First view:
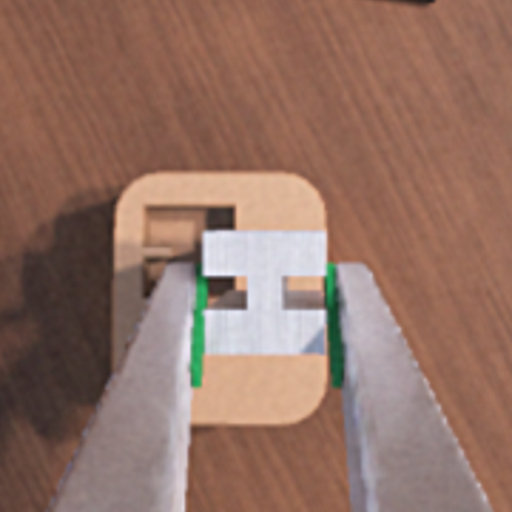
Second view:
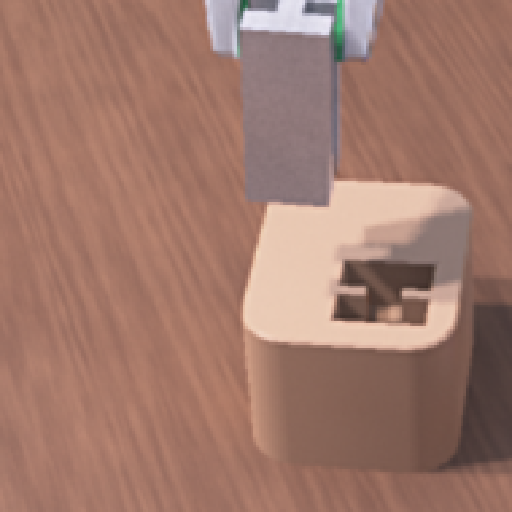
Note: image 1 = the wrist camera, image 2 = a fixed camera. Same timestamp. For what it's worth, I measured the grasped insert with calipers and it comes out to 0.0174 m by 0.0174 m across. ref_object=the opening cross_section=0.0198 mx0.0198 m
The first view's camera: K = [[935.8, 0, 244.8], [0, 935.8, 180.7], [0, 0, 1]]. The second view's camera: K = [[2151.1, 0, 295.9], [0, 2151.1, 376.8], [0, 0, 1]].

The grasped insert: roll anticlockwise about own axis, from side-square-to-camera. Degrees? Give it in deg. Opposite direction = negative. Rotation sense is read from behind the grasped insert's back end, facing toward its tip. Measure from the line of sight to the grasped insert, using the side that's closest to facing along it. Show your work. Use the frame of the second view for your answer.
Across its tip, its midline runs from [252, 174] to [335, 181]
Square to the camera, that would run from [252, 179] to [335, 177]
So it's rolled about 9° clockwise
Final answer: -9
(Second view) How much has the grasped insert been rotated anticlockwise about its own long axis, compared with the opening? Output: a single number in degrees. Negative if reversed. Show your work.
Across its tip, its midline runs from [252, 174] to [335, 181]
Matched to the opening, that would run from [252, 174] to [335, 181]
So it's rolled about 0°
Final answer: 0
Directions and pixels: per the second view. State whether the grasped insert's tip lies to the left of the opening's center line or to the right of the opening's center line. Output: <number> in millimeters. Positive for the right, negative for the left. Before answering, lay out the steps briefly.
Tip at [293, 178], opening at [384, 291]
Gap along the axis ≈ 26.2 mm
Pushed straight in, it lands at [300, 273]
Its miss has a component of 82.5 px to the left
Scale that way ≈ 4.64 px/mm
Offset = 82.5 / 4.64 = 17.8 mm
Final answer: -17.8
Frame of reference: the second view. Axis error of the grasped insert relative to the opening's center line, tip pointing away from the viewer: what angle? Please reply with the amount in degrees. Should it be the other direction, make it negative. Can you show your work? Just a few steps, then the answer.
Tip at [293, 178]
30 mm back along its center line: [291, 59]
If it were straight, that would be at [285, 60]
The difference has a component of 0.0 px away from the viewer
At about 2.94 px/mm, that's 0.0 / 2.94 = 0.0 mm
Its back end leans asin(0.0 / 30) = 0° that way
Final answer: 0
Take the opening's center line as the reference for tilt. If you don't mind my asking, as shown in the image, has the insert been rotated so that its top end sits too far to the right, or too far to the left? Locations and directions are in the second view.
Its top end sits 3° too far to the right.
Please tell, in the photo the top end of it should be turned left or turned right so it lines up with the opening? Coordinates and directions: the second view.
left
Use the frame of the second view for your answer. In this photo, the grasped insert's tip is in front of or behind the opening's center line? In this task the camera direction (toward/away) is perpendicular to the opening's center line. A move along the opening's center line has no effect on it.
behind
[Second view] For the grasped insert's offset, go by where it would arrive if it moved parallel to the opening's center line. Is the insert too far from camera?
Yes
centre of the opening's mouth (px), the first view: [188, 251]
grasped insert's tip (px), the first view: [276, 276]
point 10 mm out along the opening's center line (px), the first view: [184, 252]
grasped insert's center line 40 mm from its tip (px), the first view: [265, 291]
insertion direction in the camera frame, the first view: [0.03, 0.06, 1.00]
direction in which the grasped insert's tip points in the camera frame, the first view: [0.07, 0.05, 1.00]
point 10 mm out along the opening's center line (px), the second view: [383, 255]
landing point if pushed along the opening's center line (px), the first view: [275, 270]
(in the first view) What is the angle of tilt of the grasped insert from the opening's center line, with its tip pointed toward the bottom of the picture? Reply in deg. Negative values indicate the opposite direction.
0
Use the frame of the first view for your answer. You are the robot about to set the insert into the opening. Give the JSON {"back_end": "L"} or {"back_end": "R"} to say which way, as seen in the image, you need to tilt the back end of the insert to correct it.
{"back_end": "R"}
